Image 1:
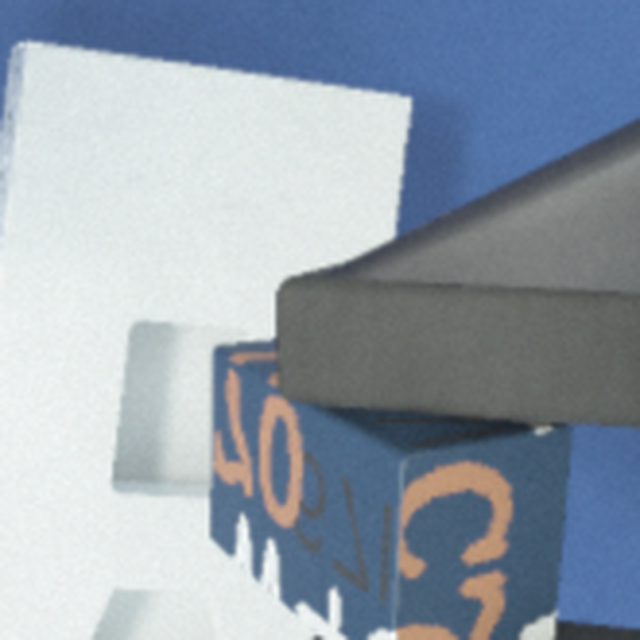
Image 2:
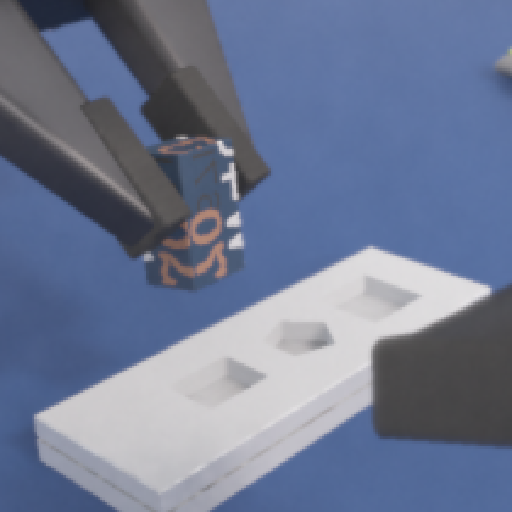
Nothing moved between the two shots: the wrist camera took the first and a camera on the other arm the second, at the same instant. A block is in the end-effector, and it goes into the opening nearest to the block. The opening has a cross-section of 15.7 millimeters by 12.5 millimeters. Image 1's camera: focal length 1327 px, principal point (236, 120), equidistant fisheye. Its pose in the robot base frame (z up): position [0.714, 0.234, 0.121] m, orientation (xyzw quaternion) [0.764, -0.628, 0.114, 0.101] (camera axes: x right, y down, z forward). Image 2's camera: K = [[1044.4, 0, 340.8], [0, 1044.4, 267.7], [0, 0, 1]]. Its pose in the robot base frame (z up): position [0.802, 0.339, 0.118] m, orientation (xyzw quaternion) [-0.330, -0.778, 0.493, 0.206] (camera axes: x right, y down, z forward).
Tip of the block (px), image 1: (284, 436)
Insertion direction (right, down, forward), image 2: [0.00, 0.90, 0.43]
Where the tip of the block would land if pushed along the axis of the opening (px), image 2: (205, 389)
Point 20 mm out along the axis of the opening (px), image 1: (260, 470)
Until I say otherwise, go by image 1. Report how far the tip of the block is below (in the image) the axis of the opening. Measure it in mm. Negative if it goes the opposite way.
-3.7
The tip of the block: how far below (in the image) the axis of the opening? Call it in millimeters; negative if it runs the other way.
-3.7
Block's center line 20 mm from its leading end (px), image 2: (184, 169)
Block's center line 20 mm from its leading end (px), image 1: (441, 536)
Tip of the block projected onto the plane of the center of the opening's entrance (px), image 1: (192, 371)
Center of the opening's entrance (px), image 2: (218, 381)
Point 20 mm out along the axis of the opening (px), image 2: (212, 290)
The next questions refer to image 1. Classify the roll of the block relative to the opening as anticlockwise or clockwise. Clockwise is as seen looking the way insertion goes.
Anticlockwise
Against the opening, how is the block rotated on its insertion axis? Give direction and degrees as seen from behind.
Anticlockwise 8.7°
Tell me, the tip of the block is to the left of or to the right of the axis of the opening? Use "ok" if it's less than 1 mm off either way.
ok
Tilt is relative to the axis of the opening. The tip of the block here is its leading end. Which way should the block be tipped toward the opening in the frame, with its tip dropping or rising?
dropping
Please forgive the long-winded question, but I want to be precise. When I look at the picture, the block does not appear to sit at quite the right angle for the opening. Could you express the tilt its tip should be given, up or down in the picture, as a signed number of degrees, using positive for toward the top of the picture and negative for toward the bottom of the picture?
-4.7°
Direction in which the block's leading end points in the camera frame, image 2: [0.07, 0.95, 0.30]
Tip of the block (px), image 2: (196, 276)
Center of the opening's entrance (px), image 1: (188, 412)
